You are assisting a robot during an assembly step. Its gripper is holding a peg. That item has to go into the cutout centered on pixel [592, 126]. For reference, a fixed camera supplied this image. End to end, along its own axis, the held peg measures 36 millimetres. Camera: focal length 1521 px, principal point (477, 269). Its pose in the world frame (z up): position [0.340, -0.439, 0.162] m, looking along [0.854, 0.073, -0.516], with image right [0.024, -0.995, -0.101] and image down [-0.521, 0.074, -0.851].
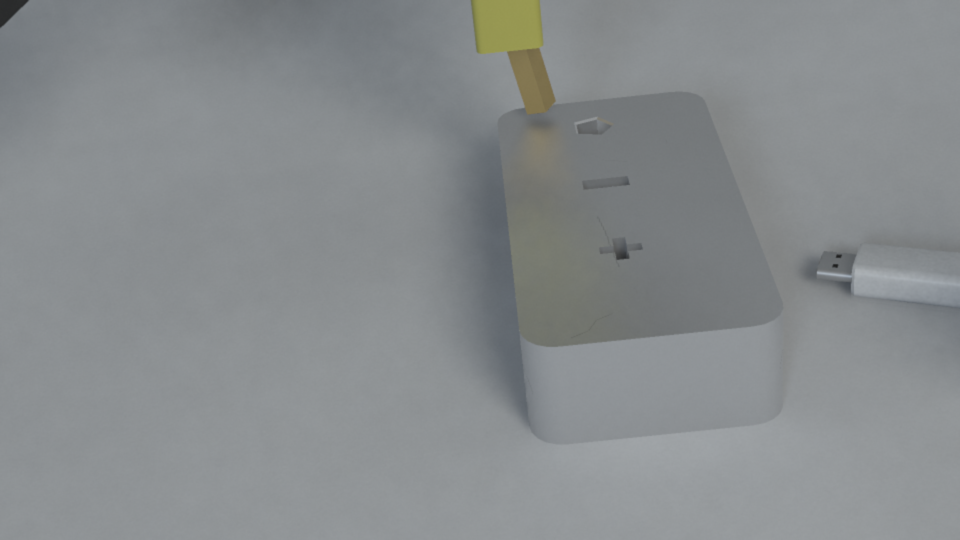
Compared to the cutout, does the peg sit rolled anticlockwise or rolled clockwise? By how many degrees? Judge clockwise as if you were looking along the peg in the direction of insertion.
0°
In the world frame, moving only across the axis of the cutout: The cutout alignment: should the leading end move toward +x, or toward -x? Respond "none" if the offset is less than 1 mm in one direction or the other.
-x
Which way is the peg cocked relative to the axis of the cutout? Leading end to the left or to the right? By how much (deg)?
11° right
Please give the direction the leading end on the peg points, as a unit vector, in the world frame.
[0.09, -0.19, -0.98]
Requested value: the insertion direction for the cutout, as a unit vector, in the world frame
[0.00, 0.00, -1.00]
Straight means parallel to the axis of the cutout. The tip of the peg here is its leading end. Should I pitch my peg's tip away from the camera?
No.
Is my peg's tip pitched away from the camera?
Yes.
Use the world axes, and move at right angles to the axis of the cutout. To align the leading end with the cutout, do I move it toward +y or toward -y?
-y
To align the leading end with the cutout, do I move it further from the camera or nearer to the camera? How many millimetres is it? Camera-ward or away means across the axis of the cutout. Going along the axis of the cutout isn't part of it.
7.5 mm nearer
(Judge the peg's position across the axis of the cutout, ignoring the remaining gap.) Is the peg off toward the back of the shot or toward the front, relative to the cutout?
Toward the back
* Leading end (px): (539, 106)
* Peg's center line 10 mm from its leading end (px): (527, 66)
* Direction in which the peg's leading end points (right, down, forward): [0.29, 0.77, 0.56]
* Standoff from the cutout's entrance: 2.1 mm
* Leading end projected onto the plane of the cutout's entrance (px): (540, 115)
